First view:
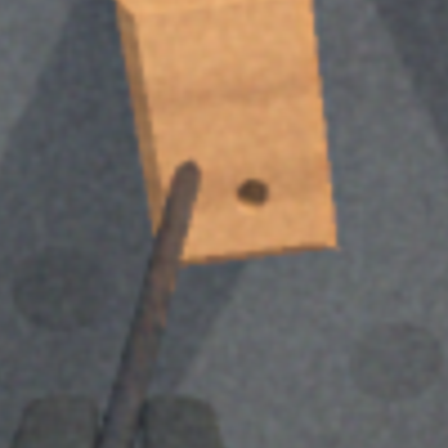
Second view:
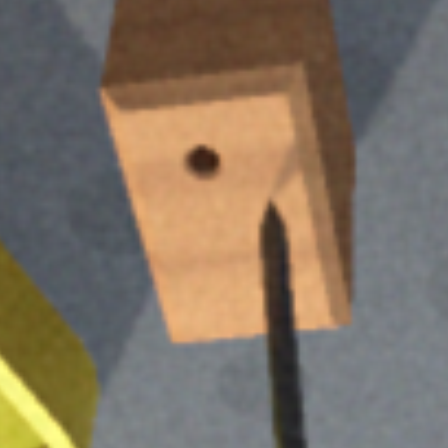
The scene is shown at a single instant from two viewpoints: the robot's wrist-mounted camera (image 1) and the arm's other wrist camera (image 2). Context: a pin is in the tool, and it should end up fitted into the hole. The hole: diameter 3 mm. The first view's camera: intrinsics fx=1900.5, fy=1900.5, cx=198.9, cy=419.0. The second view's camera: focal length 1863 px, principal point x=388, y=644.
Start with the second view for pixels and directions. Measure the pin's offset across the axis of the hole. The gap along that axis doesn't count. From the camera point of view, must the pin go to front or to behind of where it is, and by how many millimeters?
To front, 3.2 mm
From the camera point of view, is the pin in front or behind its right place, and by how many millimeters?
Behind, 3.2 mm
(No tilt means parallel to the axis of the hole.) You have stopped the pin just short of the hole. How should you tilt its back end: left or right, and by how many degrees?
Left, 6°
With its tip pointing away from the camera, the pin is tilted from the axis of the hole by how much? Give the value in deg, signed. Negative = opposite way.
-4
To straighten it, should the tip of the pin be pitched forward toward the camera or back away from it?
The tip should be pitched back away from the camera.
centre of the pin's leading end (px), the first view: x=191, y=160
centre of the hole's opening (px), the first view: x=251, y=196
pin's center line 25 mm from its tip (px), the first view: x=163, y=265
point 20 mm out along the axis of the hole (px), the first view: x=257, y=297
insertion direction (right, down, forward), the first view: [0.00, -0.54, 0.84]
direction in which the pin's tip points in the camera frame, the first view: [0.09, -0.47, 0.88]
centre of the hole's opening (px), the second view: x=203, y=162
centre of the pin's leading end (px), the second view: x=270, y=200
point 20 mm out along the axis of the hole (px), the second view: x=187, y=304
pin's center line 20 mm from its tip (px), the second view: x=283, y=357
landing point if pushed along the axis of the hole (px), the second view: x=270, y=199
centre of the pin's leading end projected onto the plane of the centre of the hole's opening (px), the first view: x=191, y=159
